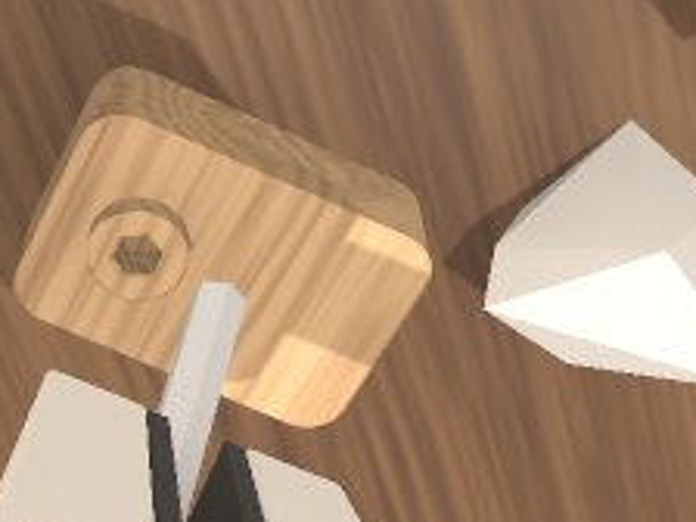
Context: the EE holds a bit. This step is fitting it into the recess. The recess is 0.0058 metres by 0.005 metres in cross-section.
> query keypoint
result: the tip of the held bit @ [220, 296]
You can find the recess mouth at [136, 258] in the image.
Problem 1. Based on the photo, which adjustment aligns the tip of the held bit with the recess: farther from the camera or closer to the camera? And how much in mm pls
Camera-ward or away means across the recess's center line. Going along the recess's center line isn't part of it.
farther, 12 mm
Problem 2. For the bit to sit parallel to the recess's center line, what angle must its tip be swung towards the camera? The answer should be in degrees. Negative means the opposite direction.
-16
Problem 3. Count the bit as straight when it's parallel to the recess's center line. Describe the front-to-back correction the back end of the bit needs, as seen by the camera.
Leaning toward the camera
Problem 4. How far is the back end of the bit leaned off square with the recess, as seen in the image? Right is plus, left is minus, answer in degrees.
-9°
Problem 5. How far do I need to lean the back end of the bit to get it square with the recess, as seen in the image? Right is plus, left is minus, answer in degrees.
9°
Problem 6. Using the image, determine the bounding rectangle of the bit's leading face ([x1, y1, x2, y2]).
[194, 279, 245, 313]
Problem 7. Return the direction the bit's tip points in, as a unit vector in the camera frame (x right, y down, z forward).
[0.28, -0.68, 0.67]
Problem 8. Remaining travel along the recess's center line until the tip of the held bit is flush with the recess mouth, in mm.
26 mm
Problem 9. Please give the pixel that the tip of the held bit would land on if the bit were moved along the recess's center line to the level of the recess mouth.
[225, 171]
